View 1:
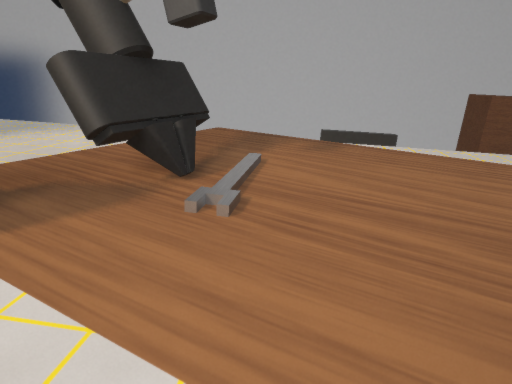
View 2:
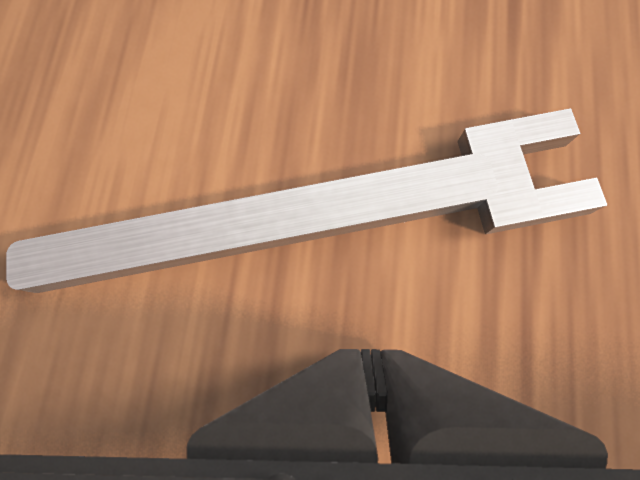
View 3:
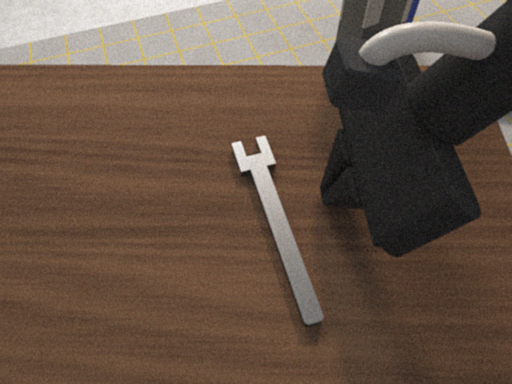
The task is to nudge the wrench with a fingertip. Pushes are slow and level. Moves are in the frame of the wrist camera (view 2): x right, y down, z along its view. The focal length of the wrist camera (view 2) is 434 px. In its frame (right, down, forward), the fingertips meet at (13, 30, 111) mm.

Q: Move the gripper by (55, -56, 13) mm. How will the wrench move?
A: It slides, and turns counterclockwise by about 15° (seen from above).
